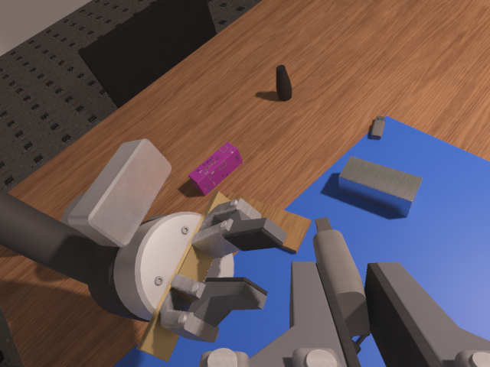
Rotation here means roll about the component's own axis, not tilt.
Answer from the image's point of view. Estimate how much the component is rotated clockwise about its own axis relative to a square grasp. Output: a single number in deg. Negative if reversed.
-13
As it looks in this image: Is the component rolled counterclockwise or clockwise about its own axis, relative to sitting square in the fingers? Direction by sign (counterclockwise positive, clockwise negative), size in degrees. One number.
13
